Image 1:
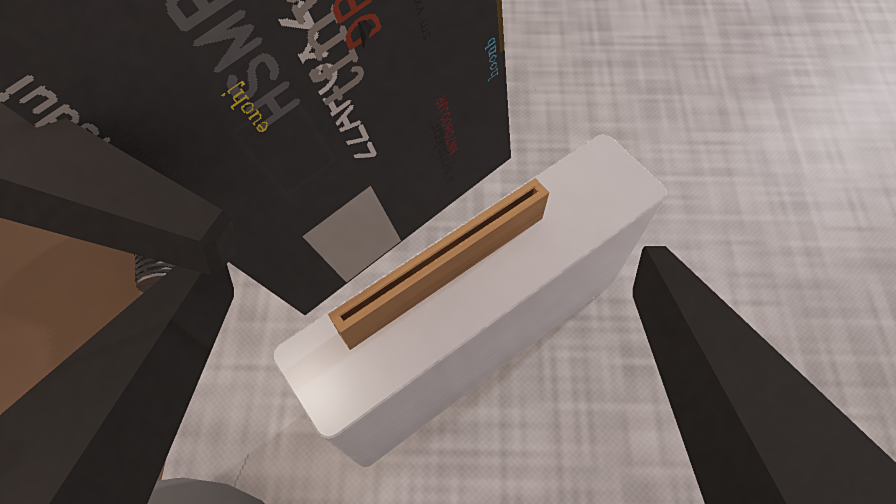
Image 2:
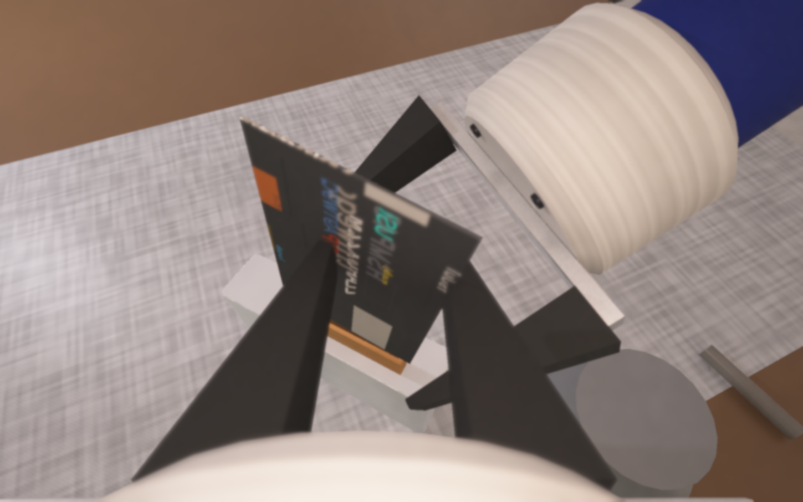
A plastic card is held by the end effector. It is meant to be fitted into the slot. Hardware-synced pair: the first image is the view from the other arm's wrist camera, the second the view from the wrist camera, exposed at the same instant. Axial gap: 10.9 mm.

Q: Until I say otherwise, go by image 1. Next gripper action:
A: Tilt the plastic card's top 7 degrees right and 5 degrees away from the camera, pivoting on its bottom. Move the plastic card 7.0 mm right and 0.9 mm away from the camera. Then guide it straight in.
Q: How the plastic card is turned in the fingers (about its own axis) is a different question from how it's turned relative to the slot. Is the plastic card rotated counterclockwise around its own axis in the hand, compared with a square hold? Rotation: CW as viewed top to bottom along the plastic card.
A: no
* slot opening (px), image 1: (444, 250)
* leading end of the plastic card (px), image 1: (409, 233)
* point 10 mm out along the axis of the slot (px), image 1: (443, 228)
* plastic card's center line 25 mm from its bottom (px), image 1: (380, 174)
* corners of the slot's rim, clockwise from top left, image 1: (343, 313), (531, 189), (534, 193), (347, 317)
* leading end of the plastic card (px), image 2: (346, 327)
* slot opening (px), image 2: (339, 325)
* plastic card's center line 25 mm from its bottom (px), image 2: (348, 300)
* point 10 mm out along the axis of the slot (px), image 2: (336, 314)
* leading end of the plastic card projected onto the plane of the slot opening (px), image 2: (349, 338)
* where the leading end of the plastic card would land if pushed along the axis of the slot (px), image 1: (413, 256)
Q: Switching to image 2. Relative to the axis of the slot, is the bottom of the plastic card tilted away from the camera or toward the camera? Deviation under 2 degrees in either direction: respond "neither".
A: away
